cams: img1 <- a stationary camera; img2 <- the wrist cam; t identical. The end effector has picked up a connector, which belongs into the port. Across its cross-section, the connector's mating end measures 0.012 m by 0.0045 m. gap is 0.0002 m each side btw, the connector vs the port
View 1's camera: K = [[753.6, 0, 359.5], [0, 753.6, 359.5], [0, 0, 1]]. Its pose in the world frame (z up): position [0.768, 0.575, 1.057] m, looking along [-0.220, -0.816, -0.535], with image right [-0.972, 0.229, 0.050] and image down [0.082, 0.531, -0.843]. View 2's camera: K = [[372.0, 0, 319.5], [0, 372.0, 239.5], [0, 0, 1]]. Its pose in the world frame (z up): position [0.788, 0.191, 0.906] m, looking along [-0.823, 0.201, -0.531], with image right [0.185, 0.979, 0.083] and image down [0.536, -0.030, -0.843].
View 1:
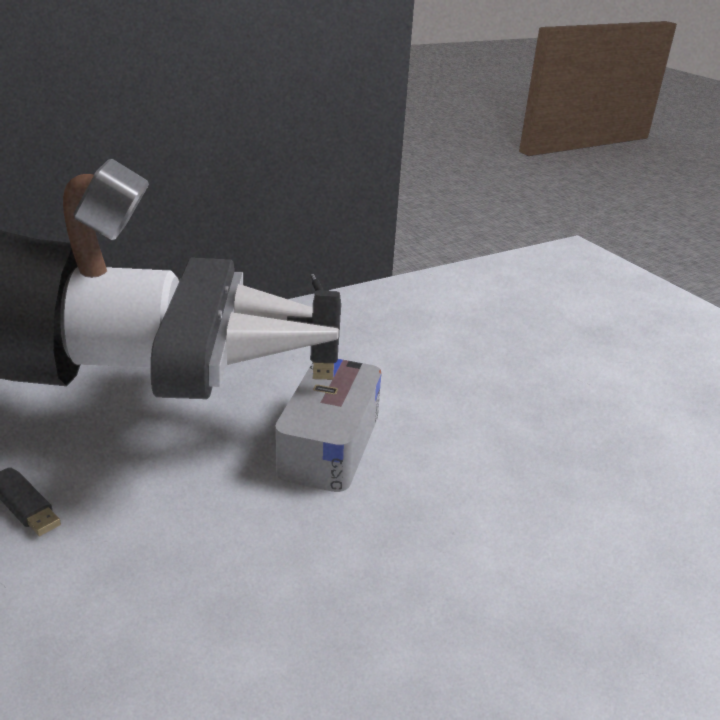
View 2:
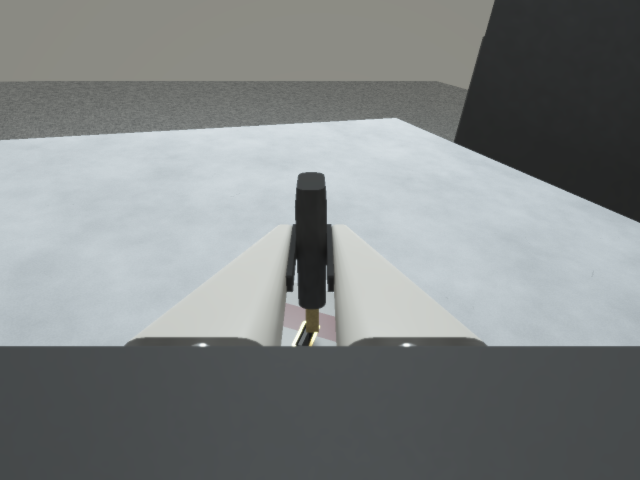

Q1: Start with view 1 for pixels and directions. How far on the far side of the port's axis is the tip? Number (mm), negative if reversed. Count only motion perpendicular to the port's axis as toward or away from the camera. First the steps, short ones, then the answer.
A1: View 1: tip at [322, 377], port at [325, 389]
View 2: tip at [312, 321], port at [306, 335]
Let g be the gap along the axis, d the offset away from view 1's camera, and s the offset to the right in view 1
s ≈ -1.8 mm
In view 1 it looks 6.7 mm out along the axis: 0.82 g + 0.57 d = 6.7
In view 2 it looks 1.8 mm across the axis (right is positive): -1.0 d - 0.02 s = 1.8
Solving: g = 9.4 mm, d = -1.8 mm
So: -1.8
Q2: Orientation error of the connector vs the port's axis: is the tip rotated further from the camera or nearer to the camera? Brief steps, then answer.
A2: Tip at [322, 377]
50 mm back along its center line: [327, 299]
If it were straight, that would be at [324, 302]
The difference has a component of 3.6 px further from the camera
At about 0.85 px/mm, that's 3.6 / 0.85 = 4.2 mm
Its tail end leans asin(4.2 / 50) = 5° that way, so its tip points nearer to the camera
So: Nearer
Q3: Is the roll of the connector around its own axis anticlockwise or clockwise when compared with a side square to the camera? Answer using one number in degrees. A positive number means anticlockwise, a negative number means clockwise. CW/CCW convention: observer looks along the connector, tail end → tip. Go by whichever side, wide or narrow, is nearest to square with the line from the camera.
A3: +2
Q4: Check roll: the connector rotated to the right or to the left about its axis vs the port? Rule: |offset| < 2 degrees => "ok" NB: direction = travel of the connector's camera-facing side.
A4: Right
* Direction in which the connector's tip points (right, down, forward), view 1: [-0.07, 0.88, 0.46]
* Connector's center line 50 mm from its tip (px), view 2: [311, 192]
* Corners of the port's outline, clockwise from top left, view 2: [305, 322], [317, 325], [307, 349], [294, 345]
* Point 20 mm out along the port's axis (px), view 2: [310, 294]
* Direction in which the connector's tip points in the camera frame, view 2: [0.00, 0.86, 0.51]
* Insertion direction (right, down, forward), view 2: [-0.08, 0.84, 0.53]
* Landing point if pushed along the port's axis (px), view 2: [310, 339]
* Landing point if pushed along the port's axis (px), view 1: [322, 391]
